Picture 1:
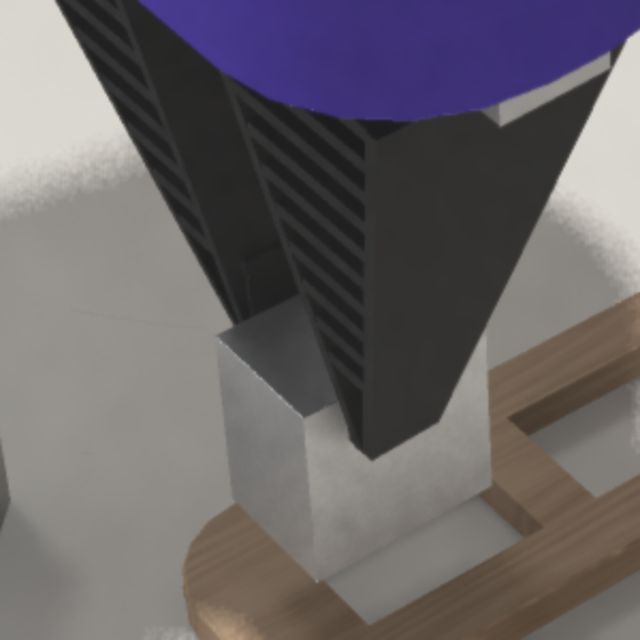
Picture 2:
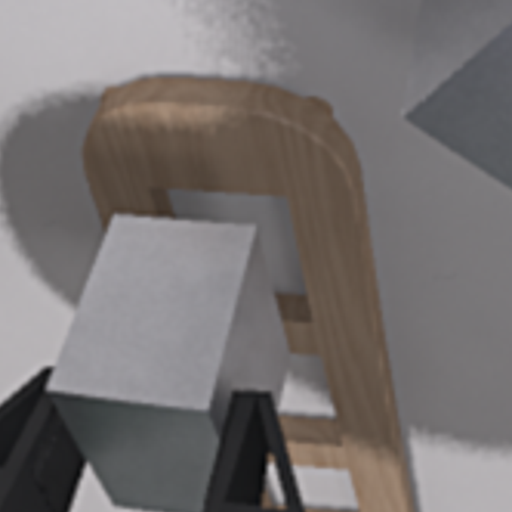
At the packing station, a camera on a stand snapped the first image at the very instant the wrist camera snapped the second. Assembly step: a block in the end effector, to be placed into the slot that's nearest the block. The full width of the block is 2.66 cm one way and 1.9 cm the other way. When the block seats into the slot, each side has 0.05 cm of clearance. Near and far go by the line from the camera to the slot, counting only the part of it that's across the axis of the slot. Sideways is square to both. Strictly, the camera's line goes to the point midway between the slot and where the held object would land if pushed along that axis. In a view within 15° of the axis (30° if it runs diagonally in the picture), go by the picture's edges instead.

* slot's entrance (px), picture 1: (413, 532)
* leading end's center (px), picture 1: (362, 492)
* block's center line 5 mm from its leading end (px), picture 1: (360, 464)
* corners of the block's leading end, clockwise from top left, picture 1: (232, 498), (405, 407), (491, 486), (317, 583)
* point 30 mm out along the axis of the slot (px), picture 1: (403, 362)
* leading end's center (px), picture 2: (205, 288)
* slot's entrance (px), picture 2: (233, 259)
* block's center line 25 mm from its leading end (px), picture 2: (160, 445)
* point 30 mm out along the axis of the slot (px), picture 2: (187, 431)
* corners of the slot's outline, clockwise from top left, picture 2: (148, 187), (286, 197), (313, 323), (188, 312)
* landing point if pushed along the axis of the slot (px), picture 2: (224, 225)
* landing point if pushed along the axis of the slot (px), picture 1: (367, 558)

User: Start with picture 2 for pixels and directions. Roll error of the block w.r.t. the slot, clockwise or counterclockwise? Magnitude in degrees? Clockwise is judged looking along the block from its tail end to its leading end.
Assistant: counterclockwise, 1°

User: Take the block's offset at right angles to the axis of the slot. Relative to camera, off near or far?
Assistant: Near

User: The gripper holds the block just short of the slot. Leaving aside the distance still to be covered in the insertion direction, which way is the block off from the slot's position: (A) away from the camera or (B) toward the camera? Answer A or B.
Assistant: B

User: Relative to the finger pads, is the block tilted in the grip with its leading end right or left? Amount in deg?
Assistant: 0°
